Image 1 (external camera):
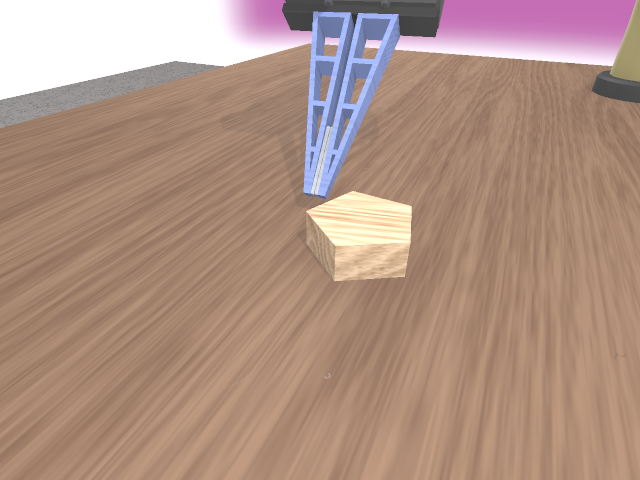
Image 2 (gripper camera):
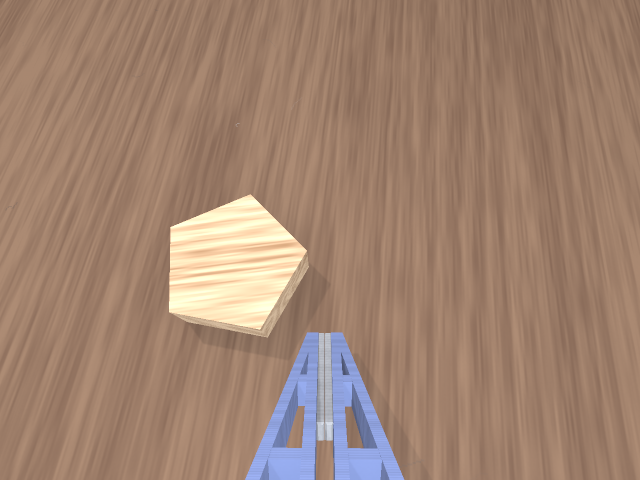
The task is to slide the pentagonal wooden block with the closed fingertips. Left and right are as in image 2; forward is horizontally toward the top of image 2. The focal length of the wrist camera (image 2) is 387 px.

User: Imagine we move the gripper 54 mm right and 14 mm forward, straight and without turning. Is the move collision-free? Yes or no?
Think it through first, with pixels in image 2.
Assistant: Path of the gripper's tip: (324, 339) to (468, 302)
Height above the table: 11 mm to 11 mm
Nothing is in the way.
Answer: Yes
